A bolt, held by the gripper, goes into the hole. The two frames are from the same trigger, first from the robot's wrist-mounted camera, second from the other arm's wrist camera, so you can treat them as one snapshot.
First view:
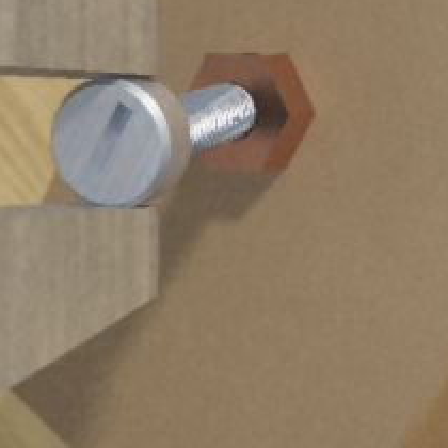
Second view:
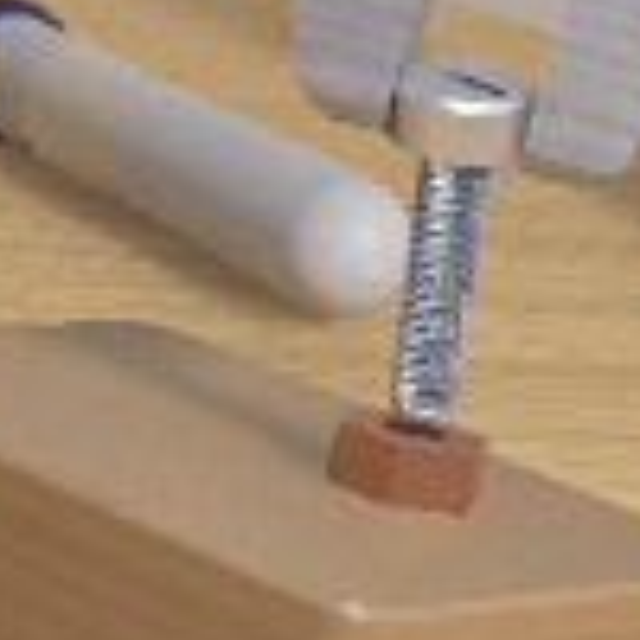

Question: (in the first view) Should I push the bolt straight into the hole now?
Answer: No. Tilt the bolt's back end 5 degrees up in the image and 13 degrees away from the camera, pivoting on its tip. Move the bolt 1.2 mm away from the camera. Then guide it straight in.
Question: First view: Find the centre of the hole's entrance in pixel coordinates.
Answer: (232, 112)
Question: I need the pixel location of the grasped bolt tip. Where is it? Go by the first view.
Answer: (229, 111)
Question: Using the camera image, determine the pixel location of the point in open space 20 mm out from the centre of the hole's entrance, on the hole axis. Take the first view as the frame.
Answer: (85, 120)
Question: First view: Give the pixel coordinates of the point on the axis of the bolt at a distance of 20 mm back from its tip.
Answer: (130, 138)
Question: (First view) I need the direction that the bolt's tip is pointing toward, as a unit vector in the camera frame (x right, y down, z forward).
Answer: [0.32, -0.16, 0.93]
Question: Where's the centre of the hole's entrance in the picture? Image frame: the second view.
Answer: (414, 429)
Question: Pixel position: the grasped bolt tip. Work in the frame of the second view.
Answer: (421, 403)
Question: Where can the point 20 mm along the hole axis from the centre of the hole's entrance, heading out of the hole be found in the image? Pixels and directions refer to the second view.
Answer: (480, 154)
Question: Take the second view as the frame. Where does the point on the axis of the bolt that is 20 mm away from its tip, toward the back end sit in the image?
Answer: (459, 136)
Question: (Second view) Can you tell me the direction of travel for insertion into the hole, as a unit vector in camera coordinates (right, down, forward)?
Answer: [-0.18, 0.92, 0.35]
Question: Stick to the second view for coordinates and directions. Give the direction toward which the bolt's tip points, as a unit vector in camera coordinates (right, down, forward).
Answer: [-0.05, 0.84, 0.54]
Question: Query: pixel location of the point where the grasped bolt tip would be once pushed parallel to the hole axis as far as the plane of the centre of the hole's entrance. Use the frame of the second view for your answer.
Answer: (414, 433)
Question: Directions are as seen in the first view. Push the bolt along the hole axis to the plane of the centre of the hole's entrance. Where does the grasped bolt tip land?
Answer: (243, 110)
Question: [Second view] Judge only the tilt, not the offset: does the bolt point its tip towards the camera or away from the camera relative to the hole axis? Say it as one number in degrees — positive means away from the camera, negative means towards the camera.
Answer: 13
